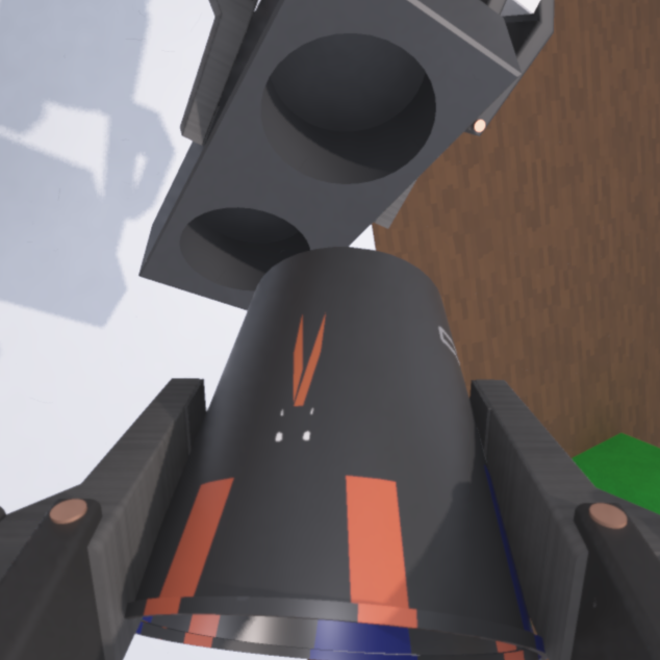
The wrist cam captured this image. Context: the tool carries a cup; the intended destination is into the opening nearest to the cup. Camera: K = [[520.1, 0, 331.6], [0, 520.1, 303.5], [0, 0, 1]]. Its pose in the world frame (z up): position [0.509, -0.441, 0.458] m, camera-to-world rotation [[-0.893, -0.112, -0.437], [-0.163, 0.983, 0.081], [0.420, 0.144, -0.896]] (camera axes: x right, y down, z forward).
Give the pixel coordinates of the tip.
(347, 312)
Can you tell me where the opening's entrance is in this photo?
(347, 119)
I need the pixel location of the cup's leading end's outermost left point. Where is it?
(255, 309)
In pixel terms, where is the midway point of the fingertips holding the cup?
(337, 424)
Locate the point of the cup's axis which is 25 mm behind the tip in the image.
(342, 395)
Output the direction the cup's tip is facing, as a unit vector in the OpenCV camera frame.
[0.06, -0.79, 0.61]
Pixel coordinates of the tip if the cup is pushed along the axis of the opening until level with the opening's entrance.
(346, 142)
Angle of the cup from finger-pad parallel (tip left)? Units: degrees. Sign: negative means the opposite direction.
-3
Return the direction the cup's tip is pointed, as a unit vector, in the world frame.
[-0.24, -0.74, -0.63]
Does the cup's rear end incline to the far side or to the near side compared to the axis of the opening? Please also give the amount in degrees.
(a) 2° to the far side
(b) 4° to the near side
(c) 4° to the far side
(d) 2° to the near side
b
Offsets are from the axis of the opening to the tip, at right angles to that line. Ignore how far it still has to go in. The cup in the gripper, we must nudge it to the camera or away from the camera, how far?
To the camera, 9 mm.
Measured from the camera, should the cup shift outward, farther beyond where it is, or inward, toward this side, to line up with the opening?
Inward
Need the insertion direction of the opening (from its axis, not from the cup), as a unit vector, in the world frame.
[-0.16, -0.77, -0.61]
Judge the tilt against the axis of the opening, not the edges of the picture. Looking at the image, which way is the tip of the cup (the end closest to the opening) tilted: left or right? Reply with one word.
right
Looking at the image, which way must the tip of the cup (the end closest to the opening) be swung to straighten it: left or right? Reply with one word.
left
